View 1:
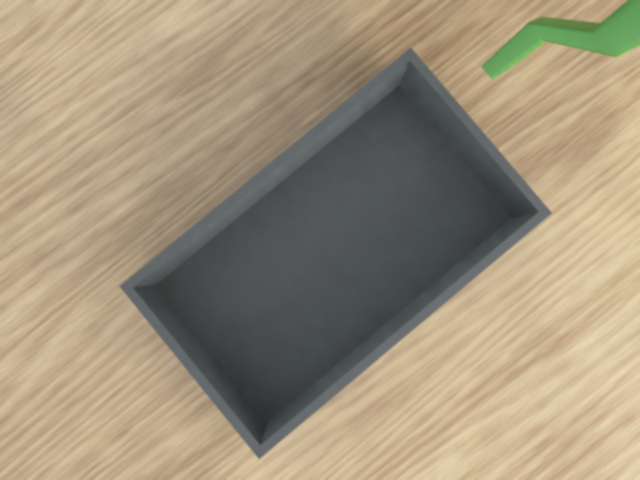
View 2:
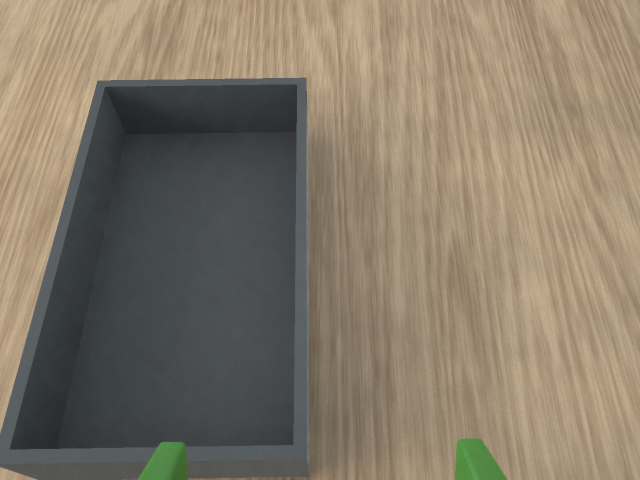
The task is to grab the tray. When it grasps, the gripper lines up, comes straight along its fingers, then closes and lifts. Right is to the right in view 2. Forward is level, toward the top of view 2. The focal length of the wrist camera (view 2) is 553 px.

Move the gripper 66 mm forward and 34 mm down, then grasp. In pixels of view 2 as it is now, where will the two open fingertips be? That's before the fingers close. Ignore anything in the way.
(231, 297) and (412, 295)

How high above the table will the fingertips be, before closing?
24 mm

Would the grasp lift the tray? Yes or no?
Yes

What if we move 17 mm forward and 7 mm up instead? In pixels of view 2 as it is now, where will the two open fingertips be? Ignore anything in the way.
(191, 403) and (451, 400)

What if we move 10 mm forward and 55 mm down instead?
(225, 472) and (417, 470)

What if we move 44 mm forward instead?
(207, 313) and (435, 311)
